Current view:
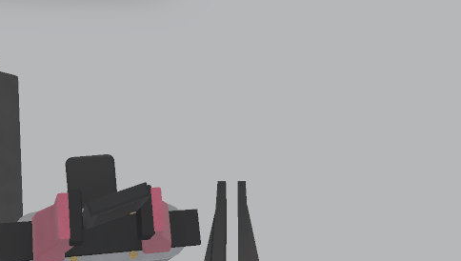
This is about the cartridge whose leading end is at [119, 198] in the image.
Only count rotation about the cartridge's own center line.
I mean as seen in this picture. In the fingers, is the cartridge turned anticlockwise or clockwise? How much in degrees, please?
anticlockwise, 16°
